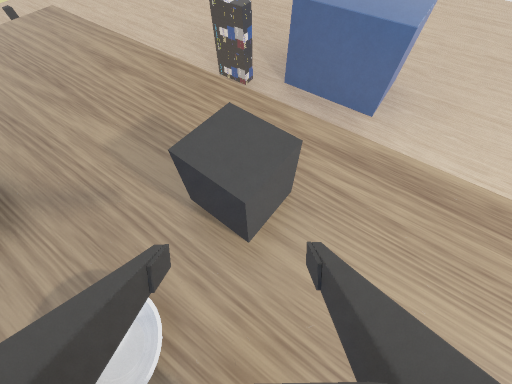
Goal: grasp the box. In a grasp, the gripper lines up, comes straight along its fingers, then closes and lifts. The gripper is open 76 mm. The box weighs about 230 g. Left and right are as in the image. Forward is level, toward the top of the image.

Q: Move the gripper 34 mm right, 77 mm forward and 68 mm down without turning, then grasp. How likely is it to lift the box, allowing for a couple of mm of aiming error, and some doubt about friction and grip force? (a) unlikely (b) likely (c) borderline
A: a

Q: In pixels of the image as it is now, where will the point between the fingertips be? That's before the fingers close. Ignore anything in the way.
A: (280, 197)

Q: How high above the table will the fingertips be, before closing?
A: 79 mm

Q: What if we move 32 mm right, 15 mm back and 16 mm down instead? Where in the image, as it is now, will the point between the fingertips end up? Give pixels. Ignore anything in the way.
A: (293, 288)

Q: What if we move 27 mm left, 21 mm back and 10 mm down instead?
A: (189, 298)

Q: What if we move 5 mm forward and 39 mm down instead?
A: (242, 264)

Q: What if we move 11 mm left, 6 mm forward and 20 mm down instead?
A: (223, 254)
